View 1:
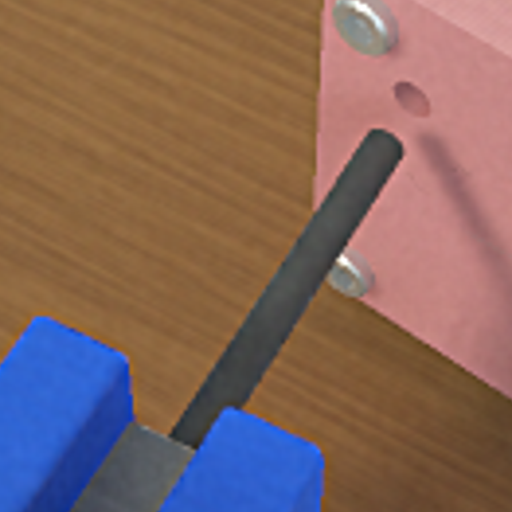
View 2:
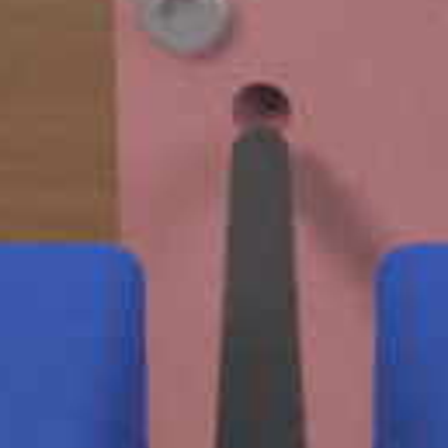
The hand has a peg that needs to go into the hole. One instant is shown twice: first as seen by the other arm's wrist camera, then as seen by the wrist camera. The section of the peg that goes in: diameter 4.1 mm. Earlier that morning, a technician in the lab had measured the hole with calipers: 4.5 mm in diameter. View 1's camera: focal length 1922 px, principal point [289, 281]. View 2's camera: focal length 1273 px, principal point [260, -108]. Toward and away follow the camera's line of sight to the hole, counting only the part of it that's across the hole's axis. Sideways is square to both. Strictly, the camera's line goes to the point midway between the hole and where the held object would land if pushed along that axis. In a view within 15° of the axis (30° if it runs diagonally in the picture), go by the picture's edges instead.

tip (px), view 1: [385, 144]
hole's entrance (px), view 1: [412, 99]
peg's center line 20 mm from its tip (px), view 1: [285, 298]
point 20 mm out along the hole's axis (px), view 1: [282, 232]
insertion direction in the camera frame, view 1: [0.62, -0.65, 0.45]
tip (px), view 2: [260, 154]
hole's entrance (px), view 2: [261, 111]
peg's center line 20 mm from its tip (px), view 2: [260, 306]
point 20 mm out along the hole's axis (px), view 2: [202, 239]
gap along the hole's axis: 0.53 cm
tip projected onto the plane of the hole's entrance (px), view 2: [272, 125]
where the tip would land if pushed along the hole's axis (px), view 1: [418, 110]

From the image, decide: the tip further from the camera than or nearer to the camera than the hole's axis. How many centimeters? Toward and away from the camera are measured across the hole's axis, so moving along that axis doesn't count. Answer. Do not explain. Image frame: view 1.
further, 0.06 cm

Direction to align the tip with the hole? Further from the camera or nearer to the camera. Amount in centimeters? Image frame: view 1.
nearer, 0.06 cm

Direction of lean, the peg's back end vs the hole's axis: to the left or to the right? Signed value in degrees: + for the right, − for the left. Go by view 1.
9.1

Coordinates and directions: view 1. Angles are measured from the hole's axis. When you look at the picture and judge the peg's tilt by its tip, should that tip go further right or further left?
The tip should go further right.

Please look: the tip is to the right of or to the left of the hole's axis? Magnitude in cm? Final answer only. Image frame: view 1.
right, 0.12 cm

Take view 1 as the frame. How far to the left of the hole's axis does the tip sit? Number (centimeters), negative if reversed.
-0.12

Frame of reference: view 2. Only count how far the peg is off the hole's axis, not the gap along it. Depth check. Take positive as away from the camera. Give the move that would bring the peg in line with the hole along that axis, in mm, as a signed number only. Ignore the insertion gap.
-0.6

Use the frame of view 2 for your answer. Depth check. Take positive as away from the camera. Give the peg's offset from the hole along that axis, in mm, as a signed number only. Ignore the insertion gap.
+0.6
